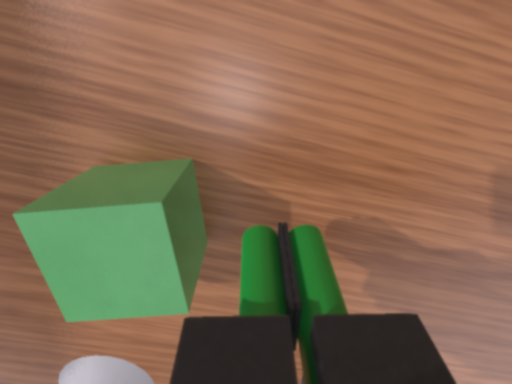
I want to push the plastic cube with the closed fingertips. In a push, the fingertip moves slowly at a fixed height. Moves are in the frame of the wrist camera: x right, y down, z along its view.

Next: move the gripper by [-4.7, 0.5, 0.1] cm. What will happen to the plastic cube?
It slides along with almost no turn.
